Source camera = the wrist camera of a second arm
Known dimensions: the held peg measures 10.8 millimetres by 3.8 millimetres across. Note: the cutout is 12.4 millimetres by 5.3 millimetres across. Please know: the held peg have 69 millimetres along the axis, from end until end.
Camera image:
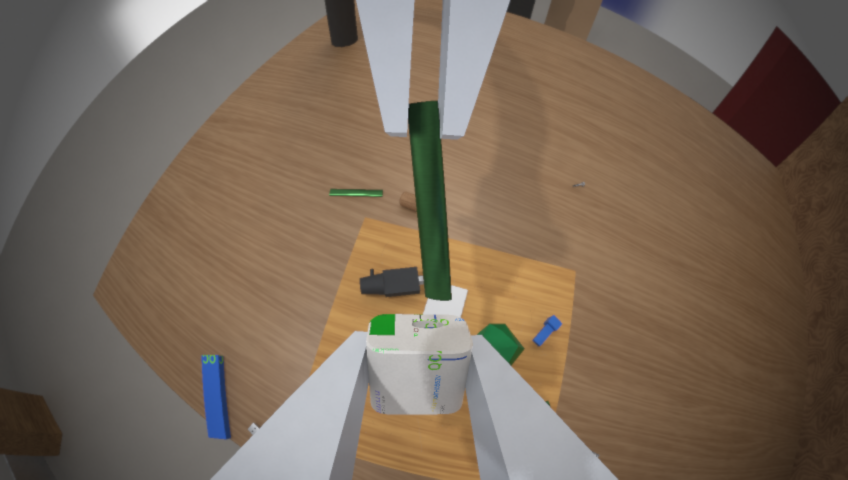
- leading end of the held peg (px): [438, 297]
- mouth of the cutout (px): [427, 324]
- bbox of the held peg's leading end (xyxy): [425, 294, 451, 300]
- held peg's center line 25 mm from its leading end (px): [433, 234]
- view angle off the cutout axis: 56°
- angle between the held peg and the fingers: 8°
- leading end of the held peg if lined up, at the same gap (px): [429, 299]
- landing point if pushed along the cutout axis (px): [436, 322]
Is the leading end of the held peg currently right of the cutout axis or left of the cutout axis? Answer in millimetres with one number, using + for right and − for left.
3
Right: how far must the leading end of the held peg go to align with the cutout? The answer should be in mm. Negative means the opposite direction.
-3
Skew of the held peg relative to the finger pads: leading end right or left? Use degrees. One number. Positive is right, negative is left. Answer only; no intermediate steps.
8
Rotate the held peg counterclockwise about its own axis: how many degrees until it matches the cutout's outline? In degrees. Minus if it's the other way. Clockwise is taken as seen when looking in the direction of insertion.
27
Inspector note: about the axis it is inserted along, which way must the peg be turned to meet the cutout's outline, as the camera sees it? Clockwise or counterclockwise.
counterclockwise
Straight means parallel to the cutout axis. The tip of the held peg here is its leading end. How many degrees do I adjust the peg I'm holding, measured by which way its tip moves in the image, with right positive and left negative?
-8°
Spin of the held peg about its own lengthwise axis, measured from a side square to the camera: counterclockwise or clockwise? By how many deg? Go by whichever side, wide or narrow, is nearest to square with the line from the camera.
23° clockwise
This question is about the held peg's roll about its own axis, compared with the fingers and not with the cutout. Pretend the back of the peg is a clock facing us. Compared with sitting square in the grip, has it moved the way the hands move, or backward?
It has moved the way the hands move, 27°.
